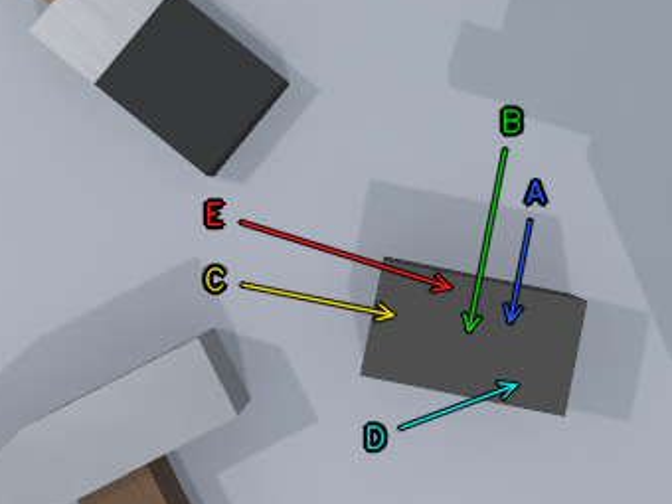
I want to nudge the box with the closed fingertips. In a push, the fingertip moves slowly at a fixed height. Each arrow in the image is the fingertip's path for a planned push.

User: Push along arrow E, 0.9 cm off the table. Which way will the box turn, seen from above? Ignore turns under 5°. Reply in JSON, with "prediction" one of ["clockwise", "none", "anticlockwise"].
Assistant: {"prediction": "clockwise"}

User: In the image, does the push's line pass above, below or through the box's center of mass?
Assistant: Above it

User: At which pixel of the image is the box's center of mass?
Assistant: [470, 332]

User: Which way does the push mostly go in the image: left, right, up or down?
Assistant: right

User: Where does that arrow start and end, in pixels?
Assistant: From [240, 222] to [449, 287]
